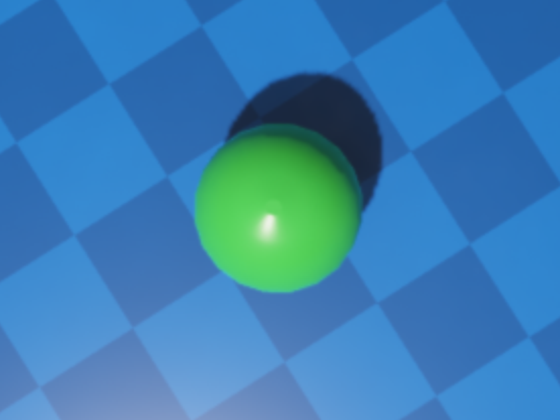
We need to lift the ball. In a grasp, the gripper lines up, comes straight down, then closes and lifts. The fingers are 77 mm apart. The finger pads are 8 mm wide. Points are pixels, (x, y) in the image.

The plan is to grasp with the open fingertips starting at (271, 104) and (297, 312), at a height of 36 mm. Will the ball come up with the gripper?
Yes.
